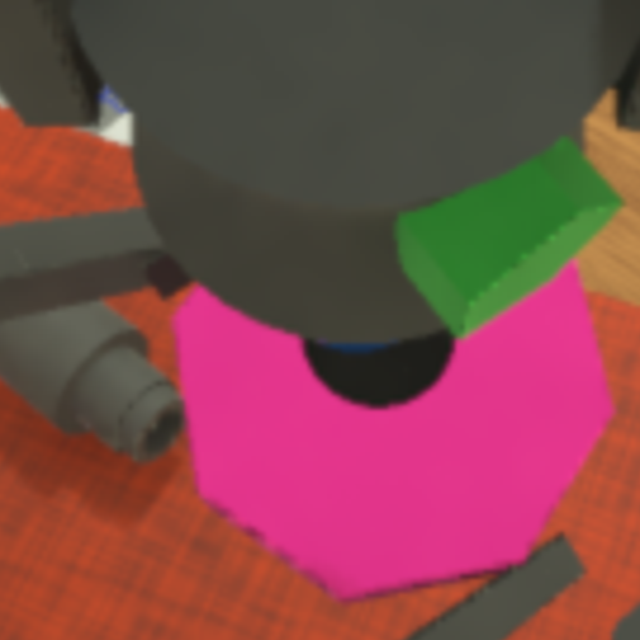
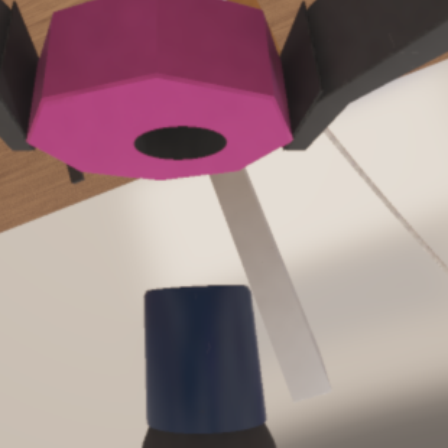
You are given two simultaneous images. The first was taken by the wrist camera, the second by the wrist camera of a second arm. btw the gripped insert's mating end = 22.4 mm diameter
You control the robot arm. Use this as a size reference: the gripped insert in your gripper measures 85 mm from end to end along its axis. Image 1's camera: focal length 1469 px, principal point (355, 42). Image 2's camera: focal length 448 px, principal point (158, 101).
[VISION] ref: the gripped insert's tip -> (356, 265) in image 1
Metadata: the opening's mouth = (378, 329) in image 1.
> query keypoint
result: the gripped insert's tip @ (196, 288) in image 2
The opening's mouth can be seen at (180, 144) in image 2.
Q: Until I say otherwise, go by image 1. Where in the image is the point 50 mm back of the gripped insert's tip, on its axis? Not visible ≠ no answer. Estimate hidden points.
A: (358, 109)
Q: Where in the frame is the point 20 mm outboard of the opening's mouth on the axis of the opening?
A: (381, 296)
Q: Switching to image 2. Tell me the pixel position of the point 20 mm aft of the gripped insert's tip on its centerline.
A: (204, 402)
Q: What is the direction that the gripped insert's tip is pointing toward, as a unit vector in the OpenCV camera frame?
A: [-0.04, -0.90, 0.44]
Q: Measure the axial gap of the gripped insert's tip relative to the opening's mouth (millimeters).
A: 33.1 mm
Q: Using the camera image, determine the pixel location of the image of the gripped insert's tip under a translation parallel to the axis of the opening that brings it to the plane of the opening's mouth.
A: (191, 140)
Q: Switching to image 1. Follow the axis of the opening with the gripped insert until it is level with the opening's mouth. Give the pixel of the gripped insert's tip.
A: (354, 323)
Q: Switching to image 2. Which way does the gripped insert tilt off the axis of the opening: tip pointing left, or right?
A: Left
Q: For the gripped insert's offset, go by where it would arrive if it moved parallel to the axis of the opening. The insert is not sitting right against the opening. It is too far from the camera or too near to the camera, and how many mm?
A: Too near to the camera, by 2.3 mm.
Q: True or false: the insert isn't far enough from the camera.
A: True
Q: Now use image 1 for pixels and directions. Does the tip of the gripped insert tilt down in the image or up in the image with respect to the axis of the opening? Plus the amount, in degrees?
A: Down, 2 degrees
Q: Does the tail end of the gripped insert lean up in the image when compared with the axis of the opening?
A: Yes
